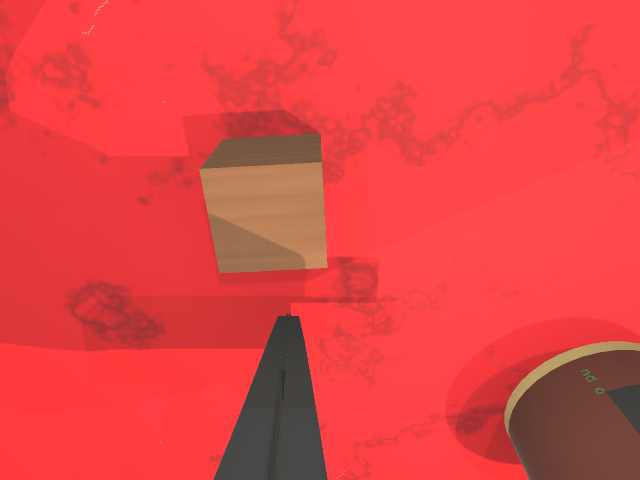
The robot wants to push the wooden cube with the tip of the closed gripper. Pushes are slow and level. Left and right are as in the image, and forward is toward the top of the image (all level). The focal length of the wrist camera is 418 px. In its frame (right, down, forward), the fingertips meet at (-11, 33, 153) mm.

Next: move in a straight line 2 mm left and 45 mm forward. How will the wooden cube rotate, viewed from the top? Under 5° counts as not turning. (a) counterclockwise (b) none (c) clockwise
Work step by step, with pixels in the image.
The push goes from (289, 329) to (277, 218).
In the image, it goes mostly up.
The center of mass is at (272, 199). Projected to the push's height, it's at (274, 192).
The push's line passes through the center of mass.
Pushing up, through the center of mass, slides it with almost no turn.
Answer: b
